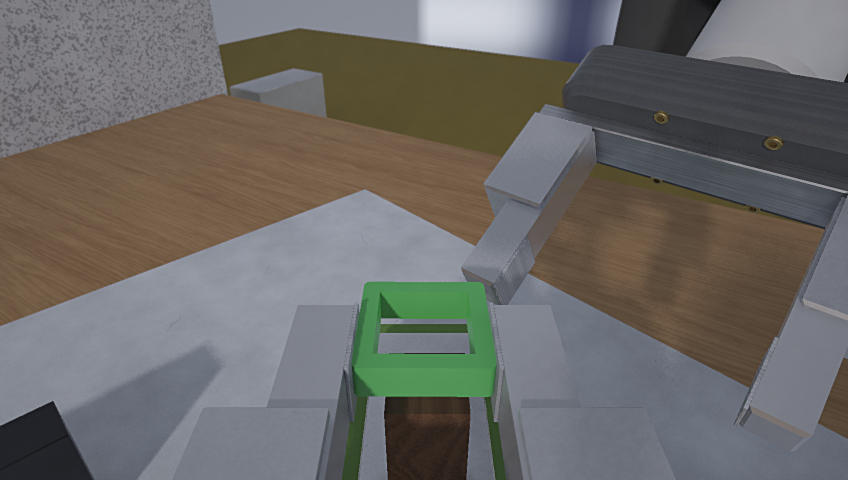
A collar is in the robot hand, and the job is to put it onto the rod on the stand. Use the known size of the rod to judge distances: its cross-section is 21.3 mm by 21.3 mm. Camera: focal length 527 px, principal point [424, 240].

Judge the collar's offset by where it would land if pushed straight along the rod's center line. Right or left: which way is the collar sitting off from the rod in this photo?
left
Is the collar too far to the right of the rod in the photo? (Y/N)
N
